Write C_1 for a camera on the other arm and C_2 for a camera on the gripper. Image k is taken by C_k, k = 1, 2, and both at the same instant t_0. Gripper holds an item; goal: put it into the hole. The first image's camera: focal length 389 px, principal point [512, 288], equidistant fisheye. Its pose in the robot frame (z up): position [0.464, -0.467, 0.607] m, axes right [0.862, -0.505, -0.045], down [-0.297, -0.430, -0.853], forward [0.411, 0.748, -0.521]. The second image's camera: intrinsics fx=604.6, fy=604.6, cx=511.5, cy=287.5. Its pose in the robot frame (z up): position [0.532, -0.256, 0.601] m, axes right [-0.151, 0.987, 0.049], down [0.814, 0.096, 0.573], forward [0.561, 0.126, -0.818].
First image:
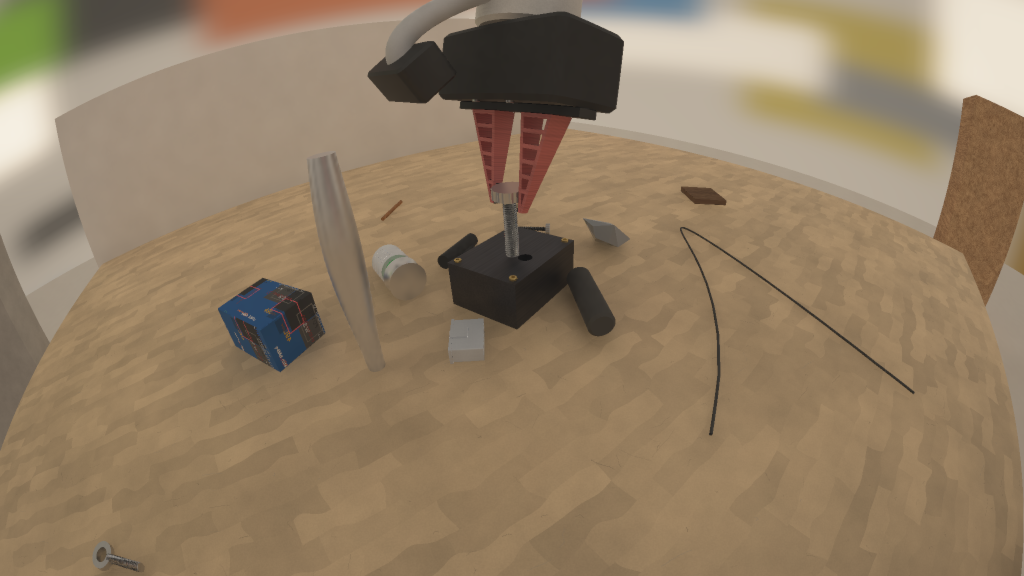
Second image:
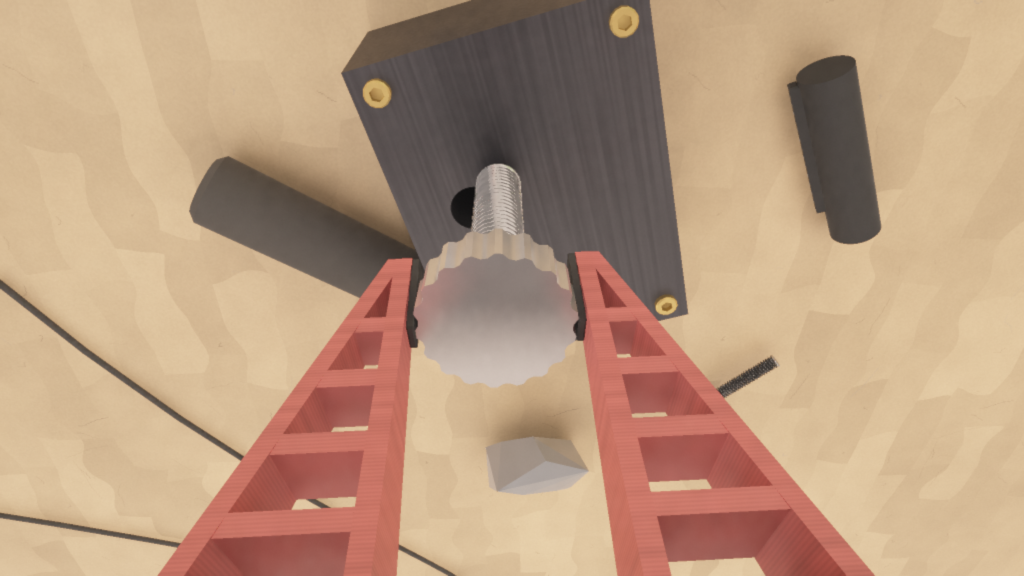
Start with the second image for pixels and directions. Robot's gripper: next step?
Swing the item's back end 2° right and 2° to the far side, pivoting on its tip. Move the item 5.5 mm left and 7.3 mm to the far side. Then slide it straight in.
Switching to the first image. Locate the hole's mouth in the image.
[525, 257]
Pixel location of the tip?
[512, 254]
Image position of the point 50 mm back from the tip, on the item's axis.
[508, 190]
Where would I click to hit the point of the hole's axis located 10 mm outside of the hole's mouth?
[524, 245]
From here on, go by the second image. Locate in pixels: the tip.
[498, 184]
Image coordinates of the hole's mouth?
[474, 208]
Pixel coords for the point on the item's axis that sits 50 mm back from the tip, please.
[496, 317]
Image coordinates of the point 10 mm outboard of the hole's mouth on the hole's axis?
[474, 229]
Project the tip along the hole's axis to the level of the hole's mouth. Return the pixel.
[497, 178]
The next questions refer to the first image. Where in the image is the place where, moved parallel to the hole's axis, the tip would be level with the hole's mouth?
[512, 258]
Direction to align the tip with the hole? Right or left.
right
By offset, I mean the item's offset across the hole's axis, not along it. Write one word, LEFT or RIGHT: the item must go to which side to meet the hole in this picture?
RIGHT
